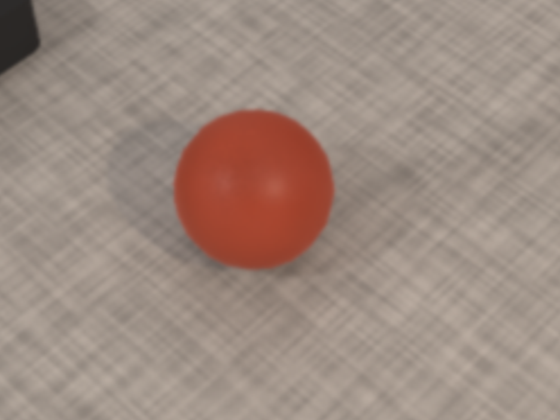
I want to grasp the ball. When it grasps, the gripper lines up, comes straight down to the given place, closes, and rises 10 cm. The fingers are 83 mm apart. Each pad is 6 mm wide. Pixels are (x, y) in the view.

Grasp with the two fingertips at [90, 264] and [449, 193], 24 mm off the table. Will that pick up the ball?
No
